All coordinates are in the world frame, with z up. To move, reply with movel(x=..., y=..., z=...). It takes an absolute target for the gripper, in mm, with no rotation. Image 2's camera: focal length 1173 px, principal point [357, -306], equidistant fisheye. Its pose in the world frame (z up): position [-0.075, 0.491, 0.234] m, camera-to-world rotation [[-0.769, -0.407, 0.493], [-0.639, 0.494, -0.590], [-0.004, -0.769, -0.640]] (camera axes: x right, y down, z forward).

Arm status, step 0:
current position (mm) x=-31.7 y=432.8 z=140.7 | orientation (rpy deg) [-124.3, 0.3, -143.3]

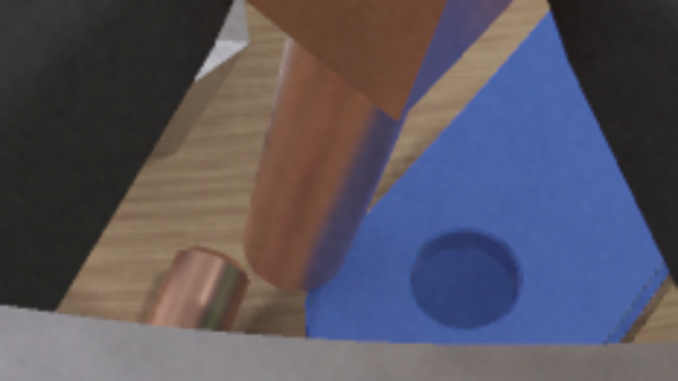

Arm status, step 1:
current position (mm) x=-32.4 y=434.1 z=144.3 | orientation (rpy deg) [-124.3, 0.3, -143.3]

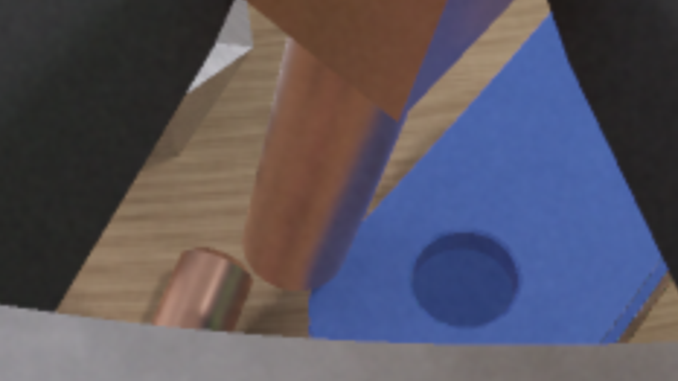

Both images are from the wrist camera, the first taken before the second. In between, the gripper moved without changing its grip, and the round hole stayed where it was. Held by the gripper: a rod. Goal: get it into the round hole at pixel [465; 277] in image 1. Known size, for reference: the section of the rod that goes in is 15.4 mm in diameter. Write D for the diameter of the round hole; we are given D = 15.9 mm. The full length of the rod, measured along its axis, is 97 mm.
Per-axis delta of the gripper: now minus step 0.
x=-0.7 y=1.3 z=3.6

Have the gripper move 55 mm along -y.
movel(x=-32.4, y=379.1, z=144.3)
